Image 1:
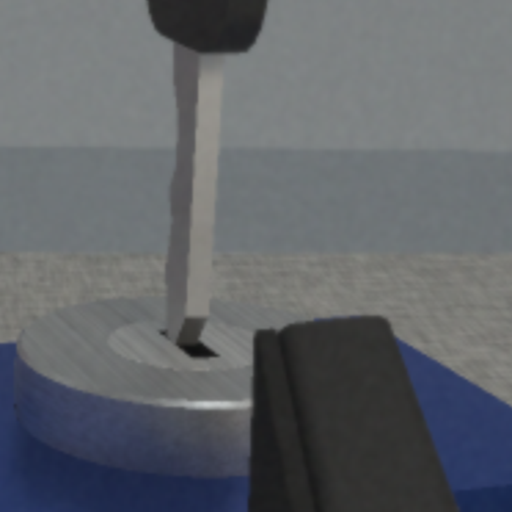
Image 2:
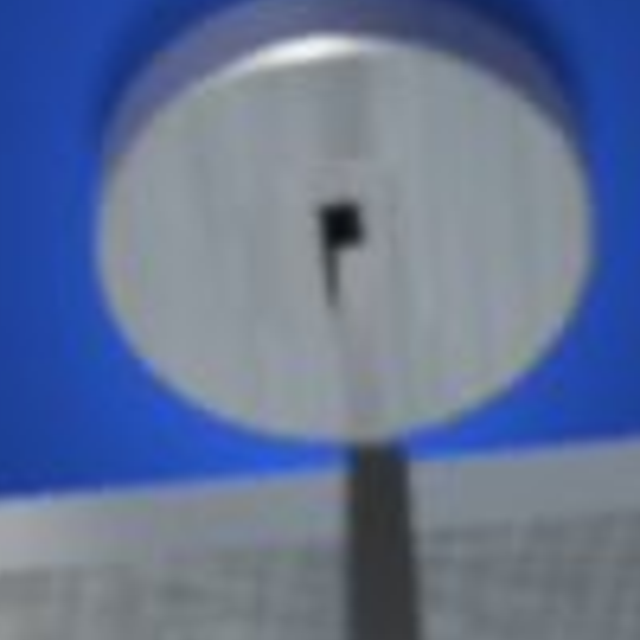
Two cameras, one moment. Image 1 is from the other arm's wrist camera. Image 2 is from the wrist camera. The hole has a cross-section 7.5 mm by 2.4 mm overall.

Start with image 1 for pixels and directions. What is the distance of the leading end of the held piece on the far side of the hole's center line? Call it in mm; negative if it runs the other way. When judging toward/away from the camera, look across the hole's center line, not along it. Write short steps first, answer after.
Image 1: tip at (181, 340), hole at (188, 343)
Image 2: tip at (352, 264), hole at (344, 256)
Let g be the gap along the axis, d the offset away from image 1's camera, and s the offset to the right in image 1
s ≈ -0.5 mm
In image 1 it looks 0.2 mm out along the axis: 0.95 g + 0.31 d = 0.2
In image 2 it looks 0.5 mm out along the axis: 0.61 g + 0.74 d - 0.29 s = 0.5
Solving: g = 0.1 mm, d = 0.4 mm
Answer: 0.4

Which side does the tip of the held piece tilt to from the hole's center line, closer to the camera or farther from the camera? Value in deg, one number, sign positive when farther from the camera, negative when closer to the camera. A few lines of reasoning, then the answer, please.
If it were straight, the held piece would be seen about 72° from end-on
It's seen about 73° from end-on
Its back end leans 73 - 72 = 1° farther from the camera, so its tip points closer to the camera
Answer: -1

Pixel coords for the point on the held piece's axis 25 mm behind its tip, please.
(199, 23)

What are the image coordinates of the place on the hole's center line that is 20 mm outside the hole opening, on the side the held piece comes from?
(203, 93)

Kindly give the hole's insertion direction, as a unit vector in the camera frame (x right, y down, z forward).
[-0.03, 0.94, 0.35]

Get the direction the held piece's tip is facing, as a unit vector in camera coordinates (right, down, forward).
[-0.02, 0.94, 0.33]

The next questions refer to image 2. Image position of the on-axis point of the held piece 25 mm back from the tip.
(371, 577)

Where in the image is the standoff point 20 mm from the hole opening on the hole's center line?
(360, 496)

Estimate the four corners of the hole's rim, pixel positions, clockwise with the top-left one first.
(316, 204), (360, 199), (371, 306), (329, 310)

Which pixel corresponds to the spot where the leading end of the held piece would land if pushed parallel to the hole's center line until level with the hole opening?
(351, 262)

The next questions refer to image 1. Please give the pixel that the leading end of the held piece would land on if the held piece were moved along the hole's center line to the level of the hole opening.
(181, 342)
